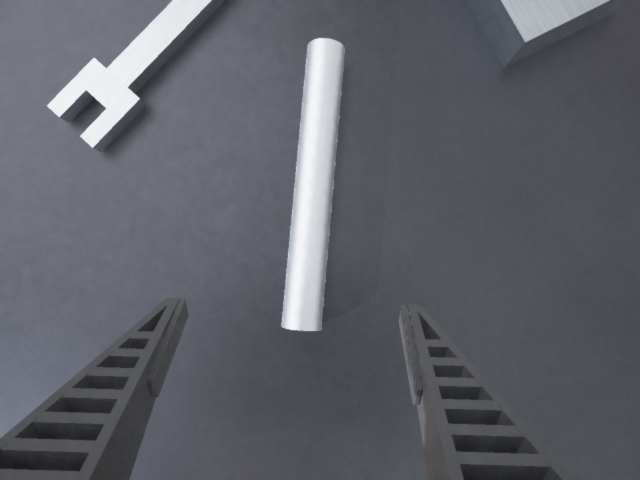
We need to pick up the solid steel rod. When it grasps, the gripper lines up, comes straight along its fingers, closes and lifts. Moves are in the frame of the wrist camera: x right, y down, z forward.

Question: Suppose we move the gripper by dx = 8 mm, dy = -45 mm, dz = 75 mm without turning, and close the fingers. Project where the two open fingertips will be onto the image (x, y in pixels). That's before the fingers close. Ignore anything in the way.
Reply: (246, 196) and (389, 200)

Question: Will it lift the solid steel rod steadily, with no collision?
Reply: No
